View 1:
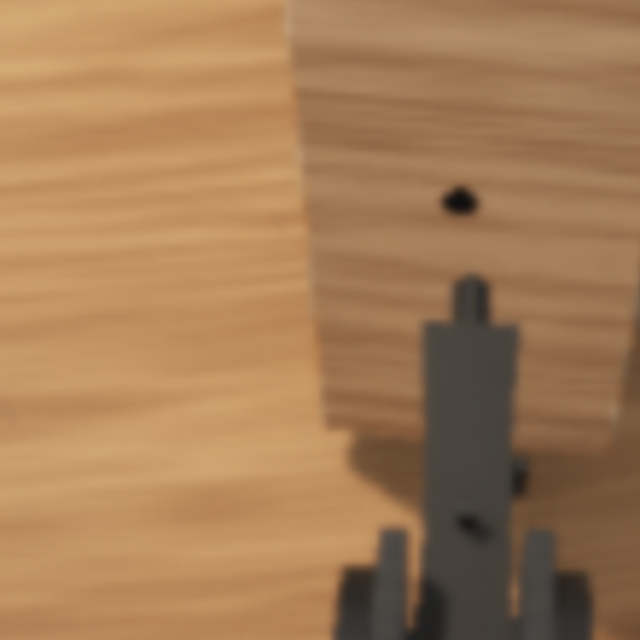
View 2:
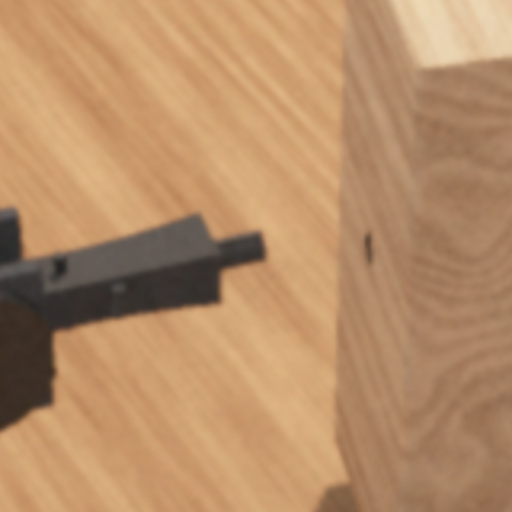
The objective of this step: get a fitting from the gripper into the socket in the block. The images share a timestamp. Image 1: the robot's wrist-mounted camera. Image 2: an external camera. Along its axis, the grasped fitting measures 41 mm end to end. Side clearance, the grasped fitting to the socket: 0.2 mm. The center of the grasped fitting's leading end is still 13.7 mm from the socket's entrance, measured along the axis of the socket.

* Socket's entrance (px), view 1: (460, 203)
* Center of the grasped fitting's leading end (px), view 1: (471, 287)
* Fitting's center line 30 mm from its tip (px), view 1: (463, 594)
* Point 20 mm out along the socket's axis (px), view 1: (436, 371)
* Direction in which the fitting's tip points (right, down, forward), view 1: [0.08, -0.66, 0.75]
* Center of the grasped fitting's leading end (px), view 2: (263, 246)
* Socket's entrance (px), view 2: (368, 249)
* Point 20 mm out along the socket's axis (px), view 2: (208, 271)
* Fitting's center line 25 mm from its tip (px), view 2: (63, 291)
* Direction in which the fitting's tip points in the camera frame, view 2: [0.97, -0.22, 0.10]
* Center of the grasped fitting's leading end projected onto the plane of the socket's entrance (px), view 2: (374, 230)
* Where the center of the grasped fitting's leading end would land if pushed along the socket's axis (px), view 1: (485, 173)
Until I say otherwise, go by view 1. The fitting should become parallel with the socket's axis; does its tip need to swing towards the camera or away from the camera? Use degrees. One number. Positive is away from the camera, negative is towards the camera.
1.3
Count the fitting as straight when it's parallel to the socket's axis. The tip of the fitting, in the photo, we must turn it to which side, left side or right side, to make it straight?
right
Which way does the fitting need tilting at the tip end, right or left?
Right
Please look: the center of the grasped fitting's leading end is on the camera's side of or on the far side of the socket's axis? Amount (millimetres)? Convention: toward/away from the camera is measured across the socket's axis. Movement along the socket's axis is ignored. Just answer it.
Camera's side, 4.8 mm
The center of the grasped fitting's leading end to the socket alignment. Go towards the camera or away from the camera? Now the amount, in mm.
Away, 4.8 mm
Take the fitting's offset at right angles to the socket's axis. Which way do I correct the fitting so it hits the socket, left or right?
left
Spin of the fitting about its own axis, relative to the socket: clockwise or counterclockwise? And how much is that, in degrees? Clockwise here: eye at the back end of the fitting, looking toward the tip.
Unclear from this view: somewhere between 18.0° clockwise and 14.0° counterclockwise. A closer look or another angle would help.
